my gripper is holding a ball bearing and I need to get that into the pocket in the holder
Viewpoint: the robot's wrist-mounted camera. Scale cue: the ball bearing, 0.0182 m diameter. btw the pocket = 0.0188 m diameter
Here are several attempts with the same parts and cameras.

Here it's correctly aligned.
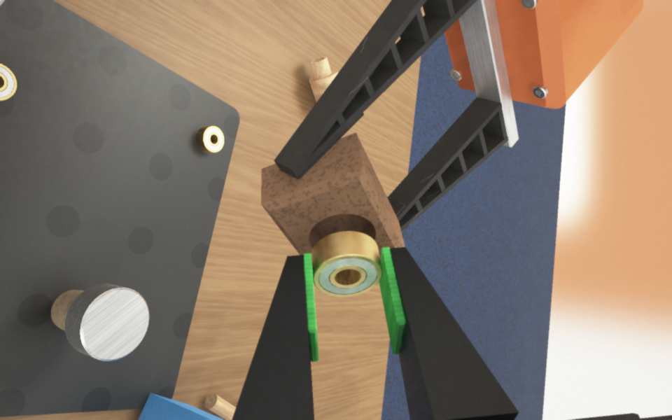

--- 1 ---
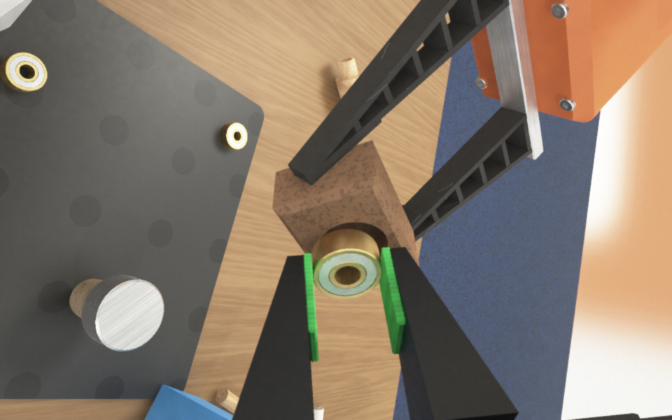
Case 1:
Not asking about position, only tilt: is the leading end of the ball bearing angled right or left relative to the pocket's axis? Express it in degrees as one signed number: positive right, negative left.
-3

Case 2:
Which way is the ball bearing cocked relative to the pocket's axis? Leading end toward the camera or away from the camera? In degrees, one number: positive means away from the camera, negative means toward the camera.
8

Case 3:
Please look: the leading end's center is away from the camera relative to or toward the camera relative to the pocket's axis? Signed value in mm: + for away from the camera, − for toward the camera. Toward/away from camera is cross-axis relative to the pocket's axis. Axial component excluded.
0.4
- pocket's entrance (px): (353, 245)
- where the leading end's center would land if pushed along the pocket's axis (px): (344, 246)
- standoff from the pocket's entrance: 2.8 mm
